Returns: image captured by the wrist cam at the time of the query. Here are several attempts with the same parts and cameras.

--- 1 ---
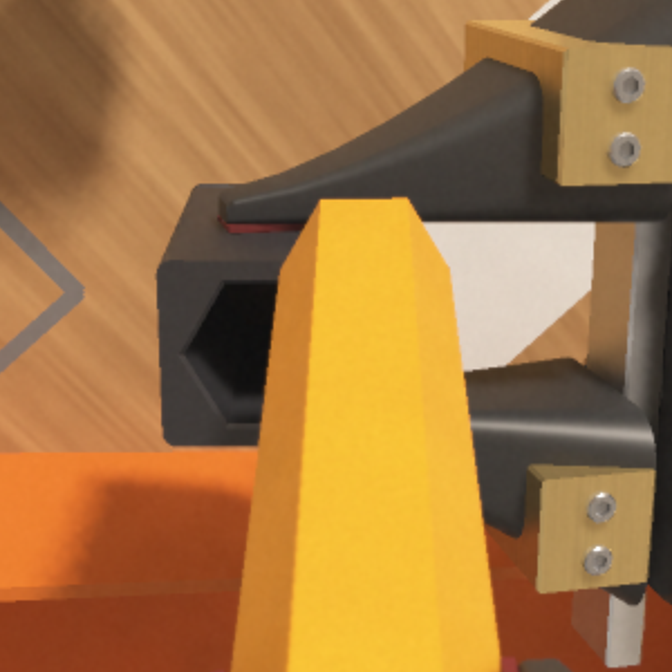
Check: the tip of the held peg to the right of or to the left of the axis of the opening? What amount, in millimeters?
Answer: Right, 12.0 mm
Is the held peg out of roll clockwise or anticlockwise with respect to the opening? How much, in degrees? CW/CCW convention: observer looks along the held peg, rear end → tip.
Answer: Anticlockwise, 1.3°
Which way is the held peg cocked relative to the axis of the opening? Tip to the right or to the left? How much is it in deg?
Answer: Right, 1.2°
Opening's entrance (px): (268, 356)

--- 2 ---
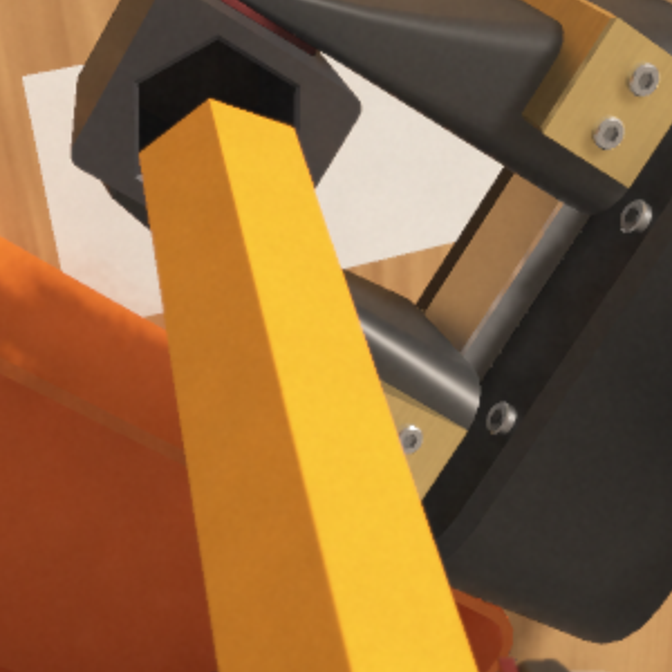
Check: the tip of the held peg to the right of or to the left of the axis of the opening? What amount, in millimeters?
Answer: Left, 0.5 mm
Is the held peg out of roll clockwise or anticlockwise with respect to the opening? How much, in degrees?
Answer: Anticlockwise, 10.4°
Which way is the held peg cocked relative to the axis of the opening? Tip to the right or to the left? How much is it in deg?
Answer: Left, 1.8°
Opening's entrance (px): (217, 131)
